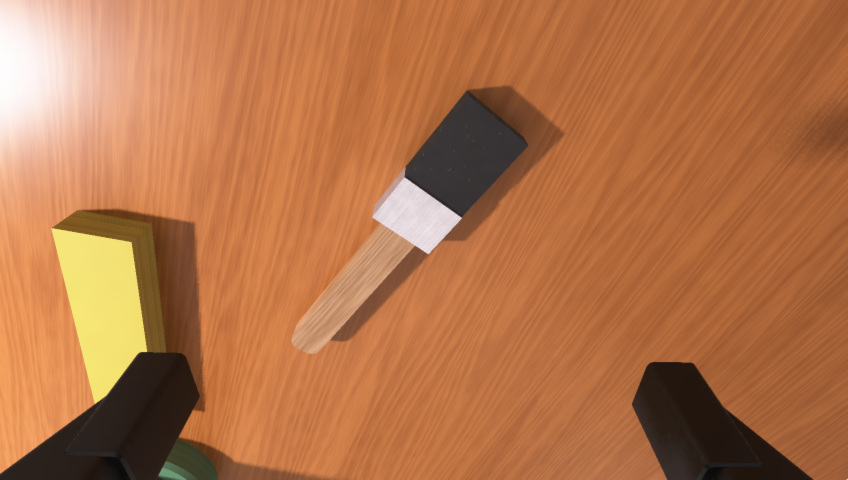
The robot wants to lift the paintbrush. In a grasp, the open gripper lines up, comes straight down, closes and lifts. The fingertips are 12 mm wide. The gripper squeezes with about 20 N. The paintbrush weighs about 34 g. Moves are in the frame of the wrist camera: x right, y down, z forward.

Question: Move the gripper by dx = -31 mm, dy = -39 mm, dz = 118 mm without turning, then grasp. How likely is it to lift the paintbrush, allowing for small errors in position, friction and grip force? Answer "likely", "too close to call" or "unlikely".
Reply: too close to call
